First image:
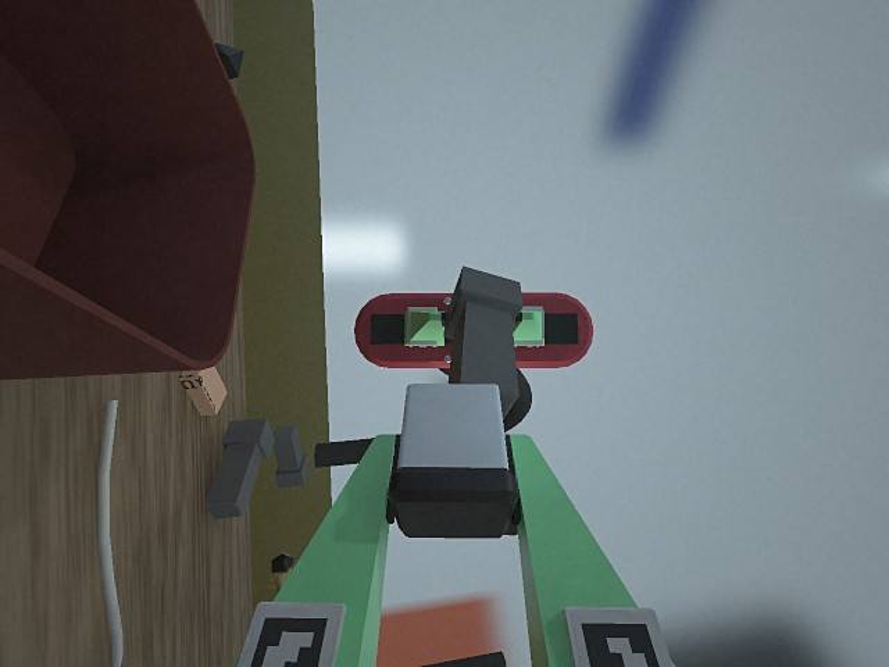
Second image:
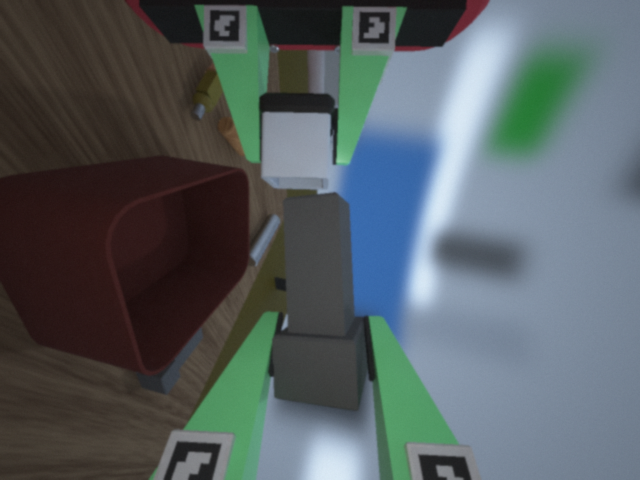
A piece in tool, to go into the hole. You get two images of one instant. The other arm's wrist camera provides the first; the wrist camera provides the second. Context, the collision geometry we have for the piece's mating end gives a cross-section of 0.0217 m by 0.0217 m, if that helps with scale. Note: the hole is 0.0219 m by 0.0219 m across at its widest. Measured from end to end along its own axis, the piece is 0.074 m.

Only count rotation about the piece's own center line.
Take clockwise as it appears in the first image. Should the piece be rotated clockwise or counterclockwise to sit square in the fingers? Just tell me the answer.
Counterclockwise
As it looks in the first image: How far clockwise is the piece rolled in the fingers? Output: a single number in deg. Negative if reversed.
16
